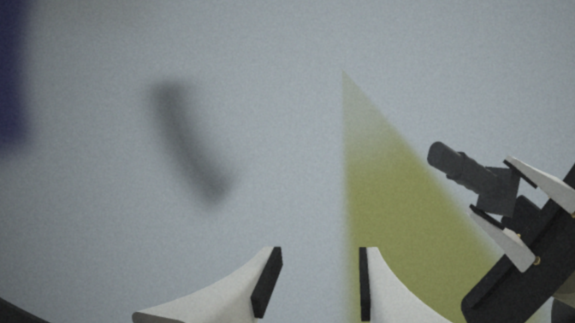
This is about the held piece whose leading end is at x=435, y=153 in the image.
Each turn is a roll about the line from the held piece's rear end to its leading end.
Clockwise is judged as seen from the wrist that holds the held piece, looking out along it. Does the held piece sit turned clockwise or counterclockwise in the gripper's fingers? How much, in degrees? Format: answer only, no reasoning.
clockwise, 29 degrees
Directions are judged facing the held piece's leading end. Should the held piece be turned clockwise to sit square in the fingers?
yes
